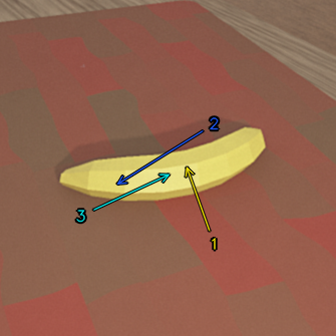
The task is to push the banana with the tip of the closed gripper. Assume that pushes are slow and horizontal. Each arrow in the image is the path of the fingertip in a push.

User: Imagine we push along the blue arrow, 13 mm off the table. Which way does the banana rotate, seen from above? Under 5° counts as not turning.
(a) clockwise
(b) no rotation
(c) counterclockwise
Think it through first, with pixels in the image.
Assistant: The push goes from (202, 131) to (118, 183).
In the image, it goes mostly left.
The center of mass is at (183, 166).
The push's line passes above the center of mass.
Pushing left, above the center of mass, turns it counterclockwise.
Answer: c
